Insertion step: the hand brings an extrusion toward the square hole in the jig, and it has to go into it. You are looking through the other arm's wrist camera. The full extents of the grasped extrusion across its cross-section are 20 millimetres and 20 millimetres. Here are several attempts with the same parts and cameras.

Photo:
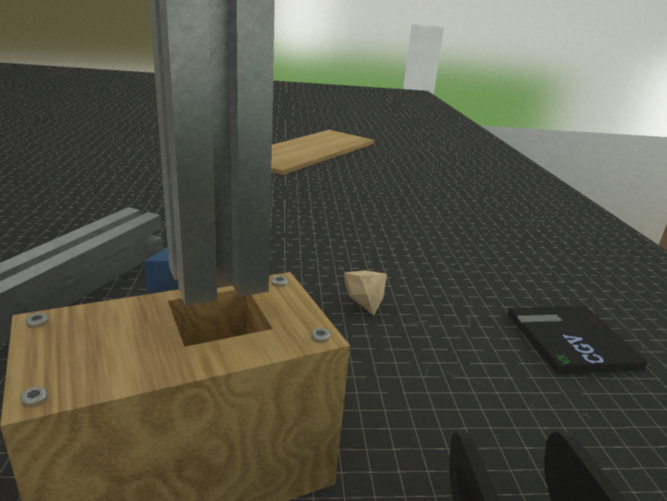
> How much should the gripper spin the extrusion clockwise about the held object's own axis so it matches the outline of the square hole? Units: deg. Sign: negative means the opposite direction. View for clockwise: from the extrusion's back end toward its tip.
0
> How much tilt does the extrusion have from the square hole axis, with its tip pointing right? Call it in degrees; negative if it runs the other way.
0
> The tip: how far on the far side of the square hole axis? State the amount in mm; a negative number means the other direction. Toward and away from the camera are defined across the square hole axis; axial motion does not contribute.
0.0
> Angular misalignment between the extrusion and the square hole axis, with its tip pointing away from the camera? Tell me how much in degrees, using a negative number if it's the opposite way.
0
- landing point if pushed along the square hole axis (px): (218, 314)

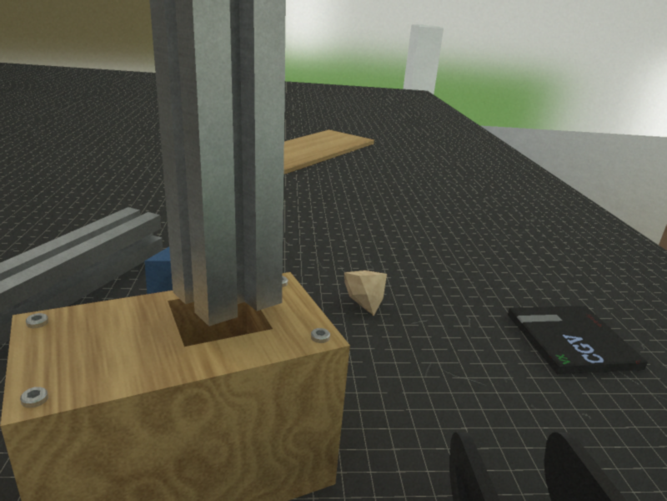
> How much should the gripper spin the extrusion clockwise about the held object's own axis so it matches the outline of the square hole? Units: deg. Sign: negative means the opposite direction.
13
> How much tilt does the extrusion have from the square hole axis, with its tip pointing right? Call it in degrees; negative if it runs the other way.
1
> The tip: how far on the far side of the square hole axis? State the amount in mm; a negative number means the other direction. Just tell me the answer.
-1.2
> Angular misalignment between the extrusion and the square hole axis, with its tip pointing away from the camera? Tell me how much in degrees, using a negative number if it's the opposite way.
-3
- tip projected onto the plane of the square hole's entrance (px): (227, 316)

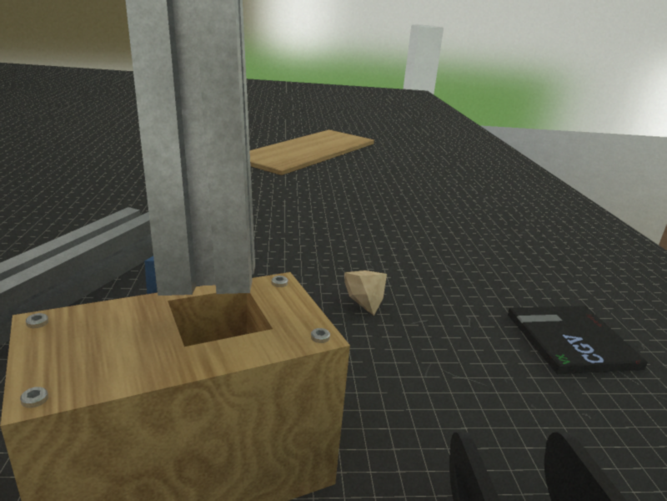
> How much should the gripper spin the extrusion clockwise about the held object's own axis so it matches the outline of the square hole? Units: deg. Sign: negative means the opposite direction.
-21
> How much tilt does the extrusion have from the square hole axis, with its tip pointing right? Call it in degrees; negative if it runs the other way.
2
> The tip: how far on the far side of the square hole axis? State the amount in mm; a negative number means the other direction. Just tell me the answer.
-5.2
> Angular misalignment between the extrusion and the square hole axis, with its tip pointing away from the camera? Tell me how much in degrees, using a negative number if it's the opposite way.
-10
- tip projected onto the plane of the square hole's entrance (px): (212, 325)

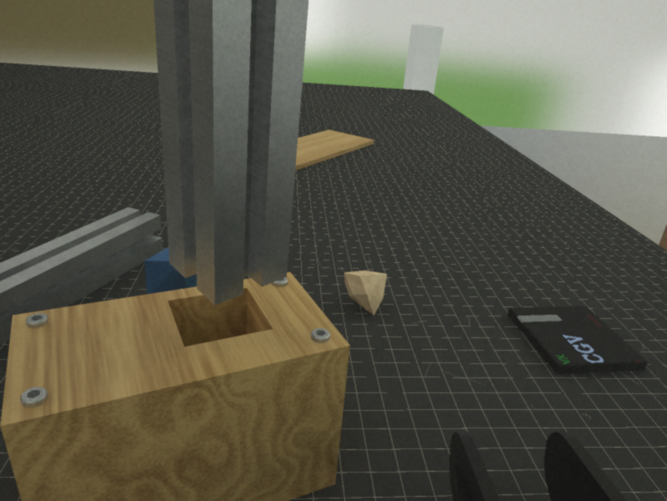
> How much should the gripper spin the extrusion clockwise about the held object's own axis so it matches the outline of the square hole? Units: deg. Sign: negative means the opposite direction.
18
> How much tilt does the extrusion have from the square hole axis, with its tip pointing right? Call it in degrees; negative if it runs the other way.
-1
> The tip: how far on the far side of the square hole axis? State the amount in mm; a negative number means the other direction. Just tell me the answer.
-4.0
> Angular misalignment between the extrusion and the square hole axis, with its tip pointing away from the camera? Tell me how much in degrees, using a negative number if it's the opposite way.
6
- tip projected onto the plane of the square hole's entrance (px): (229, 322)

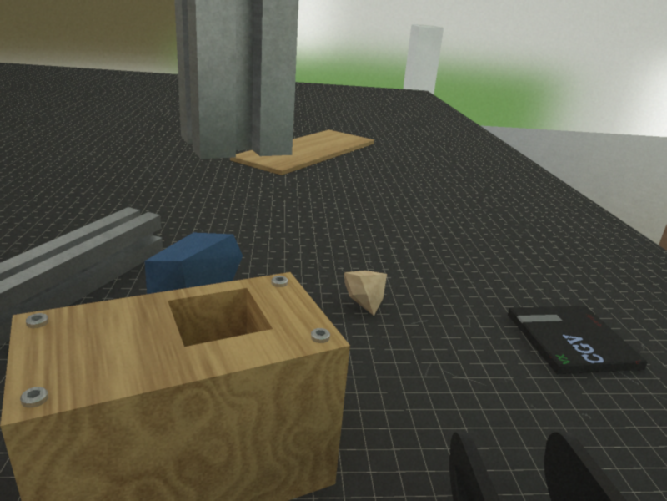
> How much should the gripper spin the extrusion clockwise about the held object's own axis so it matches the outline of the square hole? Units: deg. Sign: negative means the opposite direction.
0
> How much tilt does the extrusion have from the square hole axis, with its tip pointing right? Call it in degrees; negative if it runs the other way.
-1
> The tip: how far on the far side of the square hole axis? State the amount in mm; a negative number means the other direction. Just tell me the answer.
1.9
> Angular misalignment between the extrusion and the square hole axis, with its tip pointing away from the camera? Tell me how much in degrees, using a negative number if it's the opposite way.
-1
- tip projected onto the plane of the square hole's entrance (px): (236, 309)
